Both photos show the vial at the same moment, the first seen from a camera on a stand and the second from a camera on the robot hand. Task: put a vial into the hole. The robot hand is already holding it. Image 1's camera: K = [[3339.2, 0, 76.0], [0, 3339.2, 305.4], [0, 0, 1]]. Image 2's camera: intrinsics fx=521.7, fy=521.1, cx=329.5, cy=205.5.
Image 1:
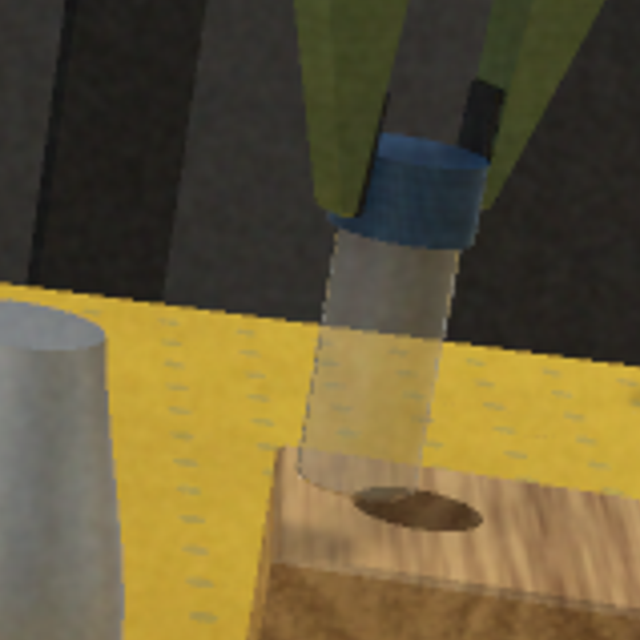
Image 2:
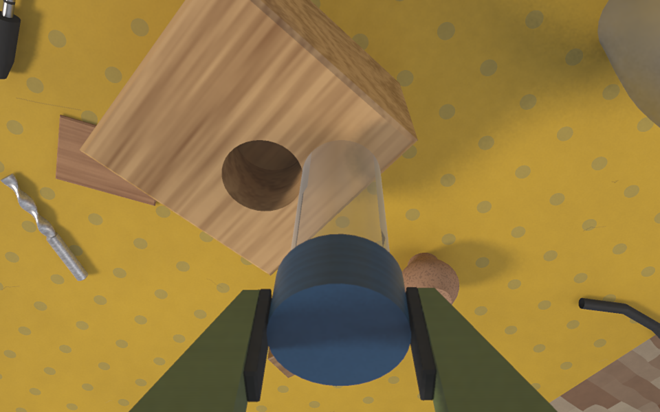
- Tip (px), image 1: (354, 483)
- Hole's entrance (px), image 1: (416, 509)
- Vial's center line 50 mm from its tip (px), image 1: (402, 218)
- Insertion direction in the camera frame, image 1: [-0.14, 0.96, 0.25]
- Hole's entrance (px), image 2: (262, 177)
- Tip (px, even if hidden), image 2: (341, 173)
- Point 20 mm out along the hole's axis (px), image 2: (254, 212)
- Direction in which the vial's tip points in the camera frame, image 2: [0.03, -0.54, 0.84]
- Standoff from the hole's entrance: 9.6 mm
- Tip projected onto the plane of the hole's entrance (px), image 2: (340, 158)
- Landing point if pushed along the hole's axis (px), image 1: (346, 532)
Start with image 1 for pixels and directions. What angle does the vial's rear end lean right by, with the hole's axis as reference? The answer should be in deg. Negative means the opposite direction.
+1
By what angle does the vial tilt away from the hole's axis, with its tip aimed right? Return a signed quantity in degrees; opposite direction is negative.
-1
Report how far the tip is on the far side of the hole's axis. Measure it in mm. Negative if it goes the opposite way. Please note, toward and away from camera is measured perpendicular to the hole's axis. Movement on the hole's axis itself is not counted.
-21.7
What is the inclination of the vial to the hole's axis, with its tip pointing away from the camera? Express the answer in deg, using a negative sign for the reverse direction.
-1
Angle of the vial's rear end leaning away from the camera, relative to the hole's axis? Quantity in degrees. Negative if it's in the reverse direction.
+1
